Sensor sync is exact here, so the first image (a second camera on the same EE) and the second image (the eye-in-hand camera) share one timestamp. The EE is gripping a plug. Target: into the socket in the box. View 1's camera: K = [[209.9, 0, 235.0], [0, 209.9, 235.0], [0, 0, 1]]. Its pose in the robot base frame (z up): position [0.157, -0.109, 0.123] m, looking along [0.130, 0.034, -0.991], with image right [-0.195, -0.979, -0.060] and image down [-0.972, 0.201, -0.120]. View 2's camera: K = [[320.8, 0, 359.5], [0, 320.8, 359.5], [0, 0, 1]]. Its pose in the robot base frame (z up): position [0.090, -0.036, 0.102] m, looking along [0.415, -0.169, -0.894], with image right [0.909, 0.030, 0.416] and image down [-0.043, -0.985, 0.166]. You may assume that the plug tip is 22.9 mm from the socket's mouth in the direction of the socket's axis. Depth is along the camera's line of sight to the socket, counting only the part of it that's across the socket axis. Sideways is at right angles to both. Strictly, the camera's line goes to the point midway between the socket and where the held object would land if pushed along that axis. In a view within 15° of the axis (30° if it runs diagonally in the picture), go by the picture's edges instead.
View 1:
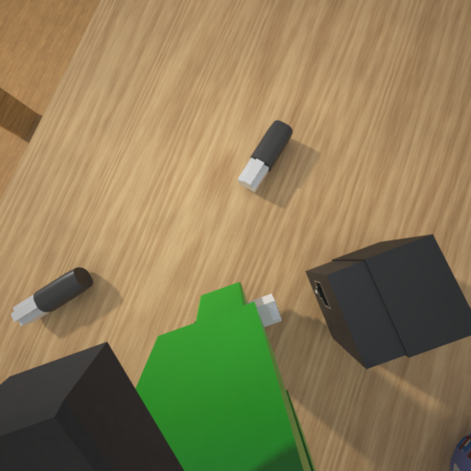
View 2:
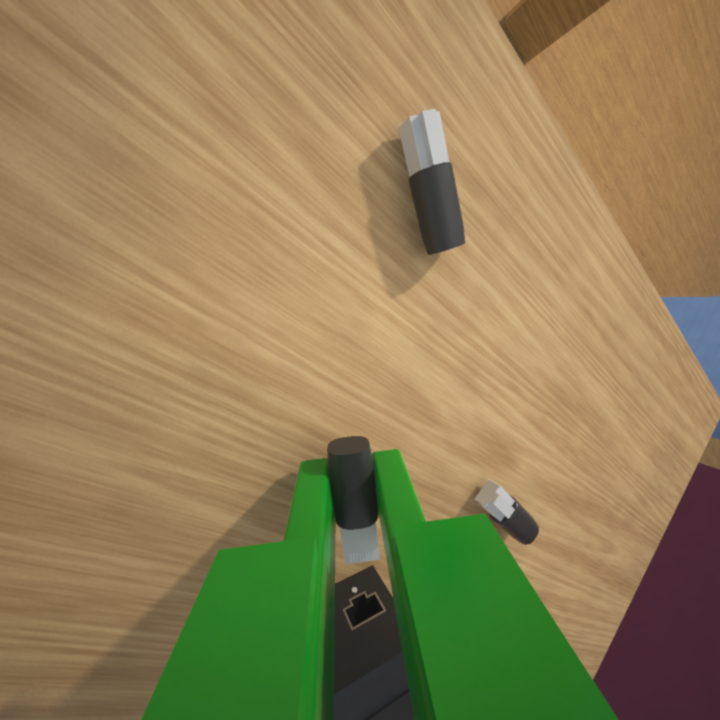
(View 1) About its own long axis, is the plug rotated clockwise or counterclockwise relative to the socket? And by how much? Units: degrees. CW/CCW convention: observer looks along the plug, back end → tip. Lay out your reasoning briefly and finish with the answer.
Across its tip, its midline runs from [273, 296] to [280, 316]
Matched to the socket, that would run from [272, 295] to [281, 318]
So it's rolled about 21° clockwise
Answer: 21 deg clockwise
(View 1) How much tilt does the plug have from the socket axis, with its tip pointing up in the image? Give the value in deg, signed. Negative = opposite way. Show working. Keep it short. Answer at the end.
Tip at [276, 306]
10 mm back along its center line: [257, 313]
If it were straight, that would be at [257, 313]
The difference has a component of 0.2 px up in the image
At about 2.18 px/mm, that's 0.2 / 2.18 = 0.1 mm
Its back end leans asin(0.1 / 10) = 1° that way, so its tip points down in the image
Answer: -1
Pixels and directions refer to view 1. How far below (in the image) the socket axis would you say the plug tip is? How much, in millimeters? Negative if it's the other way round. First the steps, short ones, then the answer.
Tip at [276, 306], socket at [322, 294]
Gap along the axis ≈ 22.9 mm
Pushed straight in, it lands at [320, 290]
Its miss has a component of 3.8 px up in the image
Scale that way ≈ 2.21 px/mm
Offset = 3.8 / 2.21 = 1.7 mm
Answer: -1.7
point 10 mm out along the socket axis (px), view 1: [303, 301]
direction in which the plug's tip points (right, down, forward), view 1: [0.94, -0.34, -0.02]
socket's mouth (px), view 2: [364, 610]
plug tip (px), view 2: [361, 554]
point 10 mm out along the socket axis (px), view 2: [361, 587]
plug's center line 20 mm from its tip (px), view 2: [355, 503]
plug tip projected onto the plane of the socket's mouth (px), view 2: [368, 607]
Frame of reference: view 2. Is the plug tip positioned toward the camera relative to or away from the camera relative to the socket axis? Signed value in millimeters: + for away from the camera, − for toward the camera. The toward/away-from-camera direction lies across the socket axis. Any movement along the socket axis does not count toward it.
+0.5
